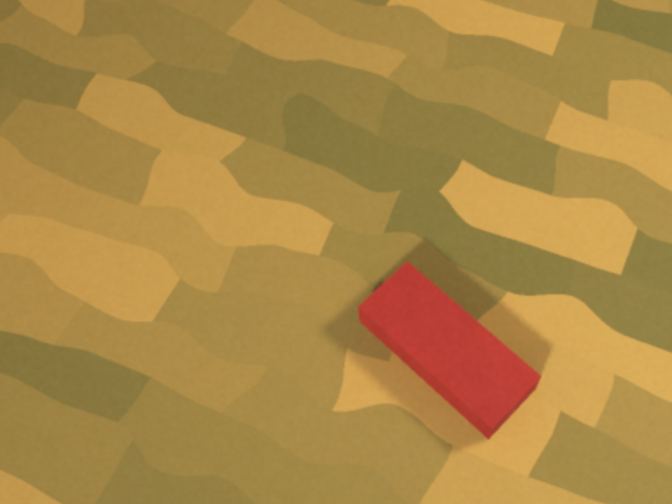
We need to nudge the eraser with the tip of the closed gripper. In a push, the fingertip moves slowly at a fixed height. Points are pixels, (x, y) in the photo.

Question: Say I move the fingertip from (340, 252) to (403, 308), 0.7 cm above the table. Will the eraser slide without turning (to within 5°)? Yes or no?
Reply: Yes
